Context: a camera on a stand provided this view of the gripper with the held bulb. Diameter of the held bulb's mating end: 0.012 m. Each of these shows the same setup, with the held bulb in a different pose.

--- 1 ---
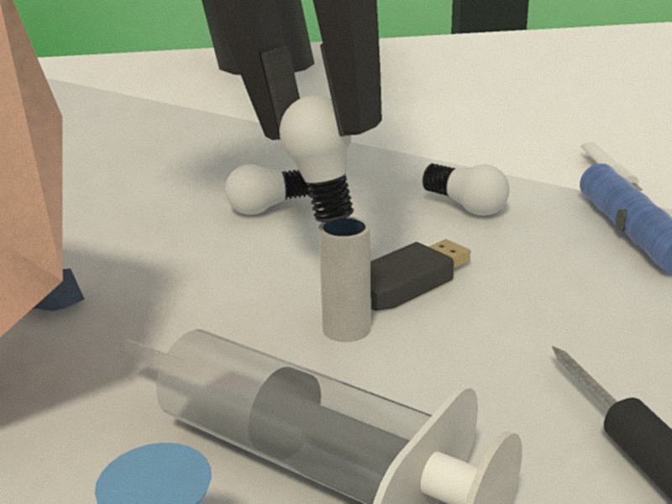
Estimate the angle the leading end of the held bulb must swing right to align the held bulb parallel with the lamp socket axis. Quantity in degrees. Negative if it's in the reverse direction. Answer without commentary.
-11

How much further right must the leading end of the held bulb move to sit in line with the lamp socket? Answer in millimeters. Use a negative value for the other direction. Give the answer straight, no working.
2.7

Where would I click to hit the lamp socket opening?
[344, 227]

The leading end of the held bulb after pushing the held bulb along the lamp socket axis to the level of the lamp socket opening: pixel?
[334, 227]

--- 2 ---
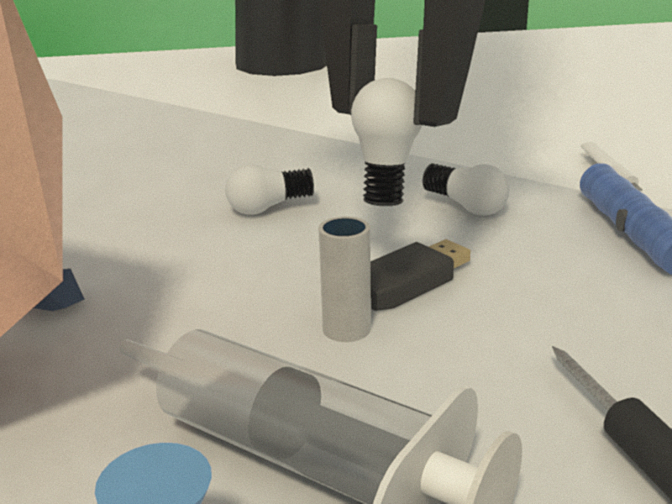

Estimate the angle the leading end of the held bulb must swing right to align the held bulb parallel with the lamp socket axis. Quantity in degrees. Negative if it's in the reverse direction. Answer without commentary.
3

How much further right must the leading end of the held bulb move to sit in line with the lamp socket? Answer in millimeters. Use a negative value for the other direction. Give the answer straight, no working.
-11.3

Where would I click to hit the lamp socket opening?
[344, 227]

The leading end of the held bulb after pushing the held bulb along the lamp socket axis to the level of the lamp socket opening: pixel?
[383, 224]
